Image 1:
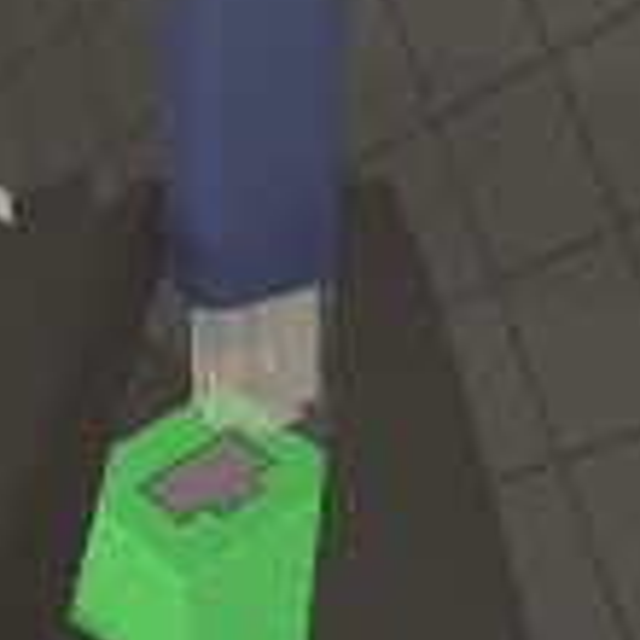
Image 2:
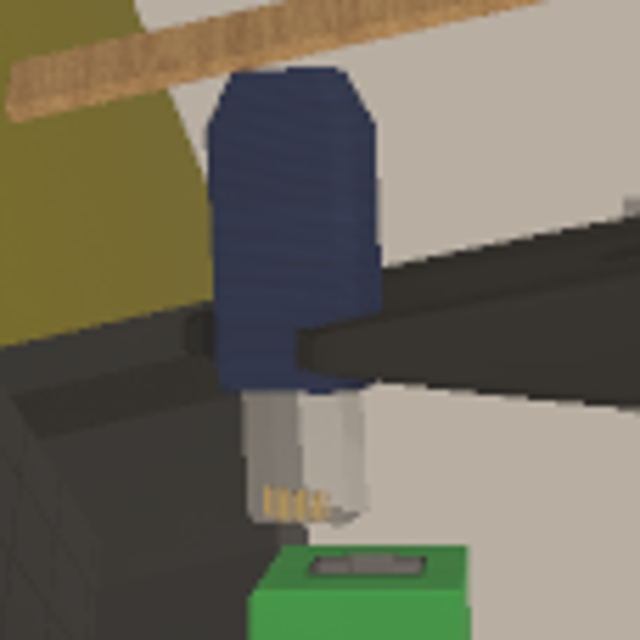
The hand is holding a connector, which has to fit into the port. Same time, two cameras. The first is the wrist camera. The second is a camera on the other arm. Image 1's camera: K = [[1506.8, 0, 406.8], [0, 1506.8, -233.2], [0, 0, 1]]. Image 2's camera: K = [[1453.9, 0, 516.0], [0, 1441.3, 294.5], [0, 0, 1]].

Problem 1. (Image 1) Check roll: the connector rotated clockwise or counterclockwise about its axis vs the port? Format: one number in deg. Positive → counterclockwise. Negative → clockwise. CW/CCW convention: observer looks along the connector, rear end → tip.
-15
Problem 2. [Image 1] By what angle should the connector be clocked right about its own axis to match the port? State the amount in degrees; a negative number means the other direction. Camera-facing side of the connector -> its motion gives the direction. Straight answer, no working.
15
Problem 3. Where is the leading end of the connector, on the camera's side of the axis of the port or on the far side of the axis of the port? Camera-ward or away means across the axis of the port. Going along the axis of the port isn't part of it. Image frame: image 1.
Far side
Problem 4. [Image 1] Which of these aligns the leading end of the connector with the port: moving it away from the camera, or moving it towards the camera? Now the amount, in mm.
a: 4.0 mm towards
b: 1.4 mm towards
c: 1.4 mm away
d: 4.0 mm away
a
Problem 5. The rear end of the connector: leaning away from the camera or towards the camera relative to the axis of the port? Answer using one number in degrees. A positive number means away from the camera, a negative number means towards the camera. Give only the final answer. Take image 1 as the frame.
2
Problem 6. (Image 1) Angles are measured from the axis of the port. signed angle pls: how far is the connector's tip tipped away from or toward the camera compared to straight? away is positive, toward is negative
-2°
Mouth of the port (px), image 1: (207, 473)
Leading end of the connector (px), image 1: (254, 399)
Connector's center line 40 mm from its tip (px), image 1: (254, 50)
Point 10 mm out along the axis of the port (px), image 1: (205, 391)
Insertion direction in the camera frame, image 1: [-0.01, 0.97, 0.24]
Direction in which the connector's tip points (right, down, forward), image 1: [-0.02, 0.98, 0.20]
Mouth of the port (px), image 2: (367, 565)
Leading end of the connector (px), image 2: (308, 516)
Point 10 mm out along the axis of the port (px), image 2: (367, 478)
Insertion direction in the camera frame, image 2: [0.00, 1.00, 0.06]
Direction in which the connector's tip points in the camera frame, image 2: [0.03, 1.00, 0.08]
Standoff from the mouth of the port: 5.6 mm
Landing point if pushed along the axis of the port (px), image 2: (309, 565)
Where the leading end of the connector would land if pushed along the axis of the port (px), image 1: (255, 444)
